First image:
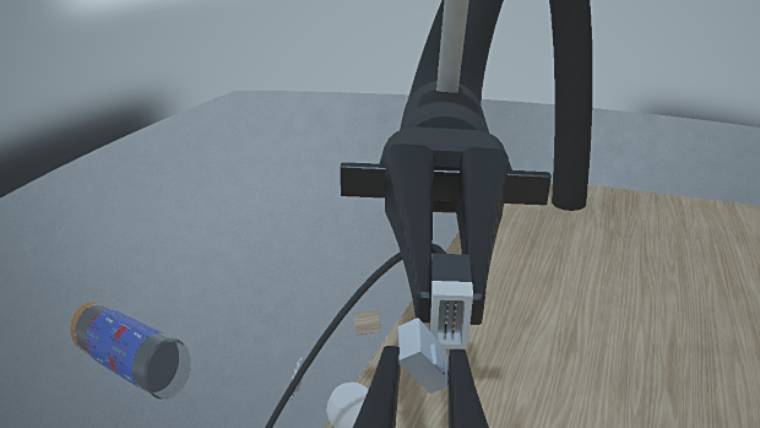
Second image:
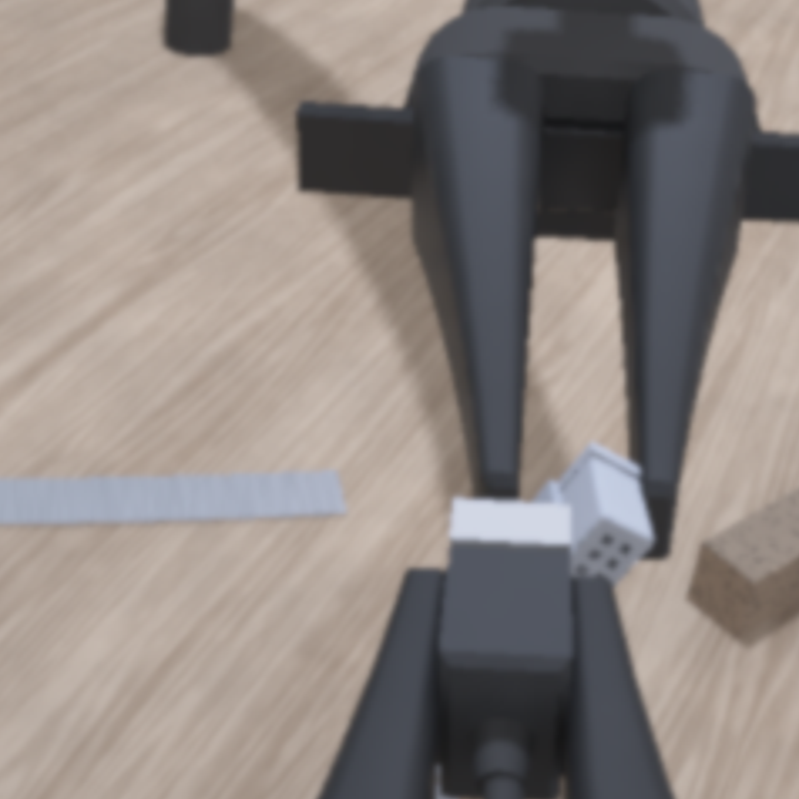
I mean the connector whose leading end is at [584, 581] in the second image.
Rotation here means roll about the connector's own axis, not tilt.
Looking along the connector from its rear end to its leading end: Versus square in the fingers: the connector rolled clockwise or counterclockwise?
counterclockwise

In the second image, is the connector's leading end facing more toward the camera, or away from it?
toward
